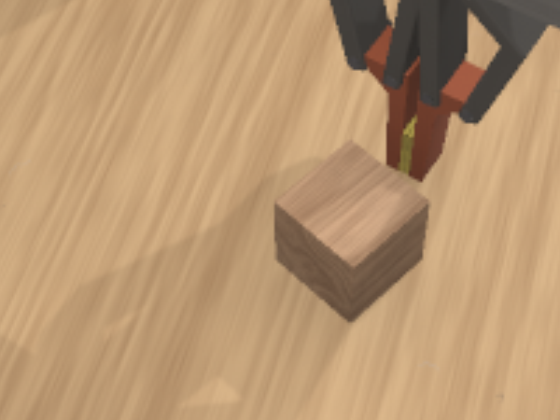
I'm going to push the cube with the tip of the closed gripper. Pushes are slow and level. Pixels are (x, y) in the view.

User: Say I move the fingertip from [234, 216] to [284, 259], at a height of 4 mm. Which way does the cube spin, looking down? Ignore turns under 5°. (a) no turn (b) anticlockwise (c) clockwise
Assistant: b
